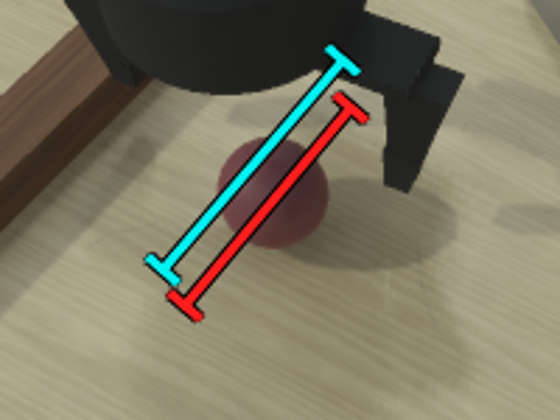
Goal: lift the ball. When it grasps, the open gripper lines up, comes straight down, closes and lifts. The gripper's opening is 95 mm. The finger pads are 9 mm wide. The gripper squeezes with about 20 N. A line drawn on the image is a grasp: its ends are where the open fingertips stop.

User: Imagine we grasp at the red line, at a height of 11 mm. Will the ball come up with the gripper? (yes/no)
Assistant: yes
